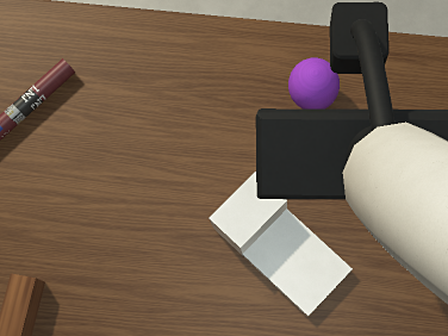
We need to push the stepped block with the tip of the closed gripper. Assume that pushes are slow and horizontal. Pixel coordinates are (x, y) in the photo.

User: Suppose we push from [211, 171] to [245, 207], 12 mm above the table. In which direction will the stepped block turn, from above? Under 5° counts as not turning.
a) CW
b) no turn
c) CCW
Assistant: b
